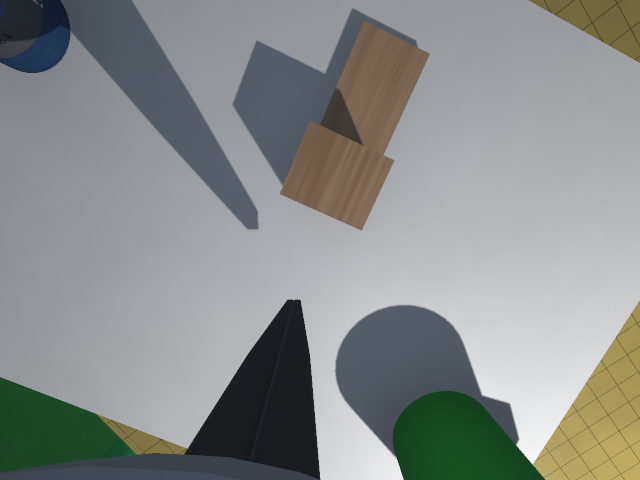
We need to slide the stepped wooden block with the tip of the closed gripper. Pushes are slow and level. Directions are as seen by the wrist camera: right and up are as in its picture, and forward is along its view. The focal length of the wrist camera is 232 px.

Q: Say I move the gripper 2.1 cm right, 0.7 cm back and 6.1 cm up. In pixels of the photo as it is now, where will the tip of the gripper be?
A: [333, 195]

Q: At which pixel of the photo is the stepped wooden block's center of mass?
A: [344, 157]

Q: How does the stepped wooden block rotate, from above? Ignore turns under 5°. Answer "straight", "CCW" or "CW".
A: straight

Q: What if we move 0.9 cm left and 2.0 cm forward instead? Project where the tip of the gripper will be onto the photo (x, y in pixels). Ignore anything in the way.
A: [283, 299]

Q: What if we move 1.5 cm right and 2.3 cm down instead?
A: [320, 350]

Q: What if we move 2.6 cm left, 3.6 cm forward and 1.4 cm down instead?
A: [263, 313]

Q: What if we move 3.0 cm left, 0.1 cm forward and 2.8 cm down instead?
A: [240, 359]
